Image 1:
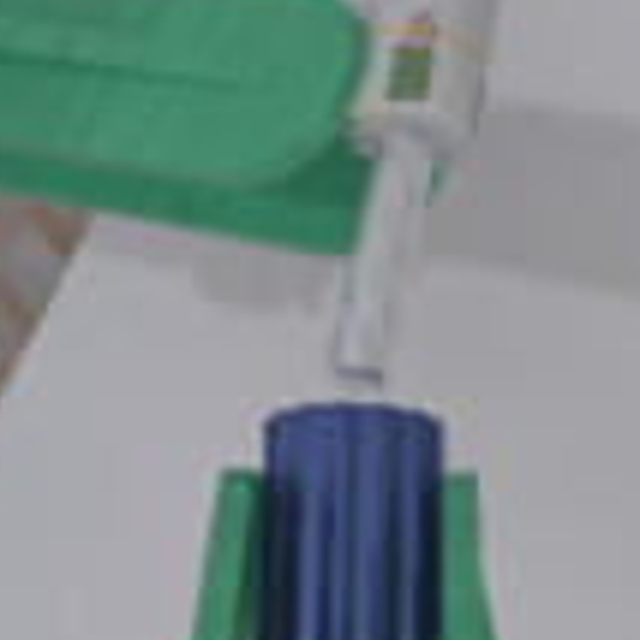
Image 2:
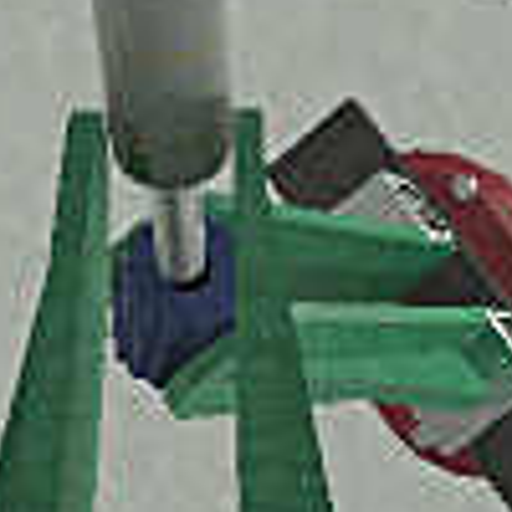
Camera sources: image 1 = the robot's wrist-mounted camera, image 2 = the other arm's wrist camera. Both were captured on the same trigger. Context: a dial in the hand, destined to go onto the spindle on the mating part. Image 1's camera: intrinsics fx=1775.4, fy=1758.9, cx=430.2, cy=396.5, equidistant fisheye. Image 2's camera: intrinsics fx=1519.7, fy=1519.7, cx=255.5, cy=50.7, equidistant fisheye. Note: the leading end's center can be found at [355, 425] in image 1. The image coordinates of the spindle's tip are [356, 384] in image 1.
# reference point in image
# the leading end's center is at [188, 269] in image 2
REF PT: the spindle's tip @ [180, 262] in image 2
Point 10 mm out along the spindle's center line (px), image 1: [335, 494]
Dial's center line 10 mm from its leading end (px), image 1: [352, 541]
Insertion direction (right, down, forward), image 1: [0.17, -0.92, 0.35]
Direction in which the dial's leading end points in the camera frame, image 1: [0.01, -0.96, 0.27]
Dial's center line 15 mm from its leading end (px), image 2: [173, 319]
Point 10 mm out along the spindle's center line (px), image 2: [184, 303]
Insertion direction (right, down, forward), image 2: [0.00, -0.61, -0.79]
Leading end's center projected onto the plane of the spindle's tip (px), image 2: [187, 252]
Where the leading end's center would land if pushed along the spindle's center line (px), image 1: [364, 380]
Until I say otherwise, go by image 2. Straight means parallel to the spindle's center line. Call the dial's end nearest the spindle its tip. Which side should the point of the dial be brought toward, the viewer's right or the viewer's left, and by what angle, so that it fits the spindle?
The viewer's left, 8.7°
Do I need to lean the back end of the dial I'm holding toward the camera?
Yes.
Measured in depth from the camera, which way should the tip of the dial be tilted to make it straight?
Away from the camera
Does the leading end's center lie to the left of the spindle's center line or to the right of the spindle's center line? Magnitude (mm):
1 mm right
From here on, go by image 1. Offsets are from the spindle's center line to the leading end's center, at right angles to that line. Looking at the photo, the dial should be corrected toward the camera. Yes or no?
No
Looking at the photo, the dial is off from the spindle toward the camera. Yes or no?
Yes
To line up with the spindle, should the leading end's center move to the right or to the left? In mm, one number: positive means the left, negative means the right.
1
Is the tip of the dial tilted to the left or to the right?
The tip is tilted to the left.
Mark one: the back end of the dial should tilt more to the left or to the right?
left
